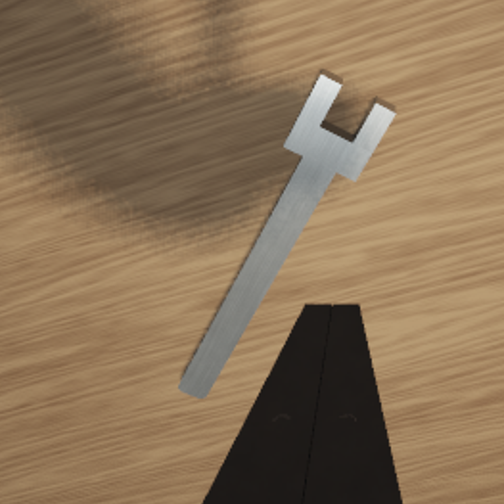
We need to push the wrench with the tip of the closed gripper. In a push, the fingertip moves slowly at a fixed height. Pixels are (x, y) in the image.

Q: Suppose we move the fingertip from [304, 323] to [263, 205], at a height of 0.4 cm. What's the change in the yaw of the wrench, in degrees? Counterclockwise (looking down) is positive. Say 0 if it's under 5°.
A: 0
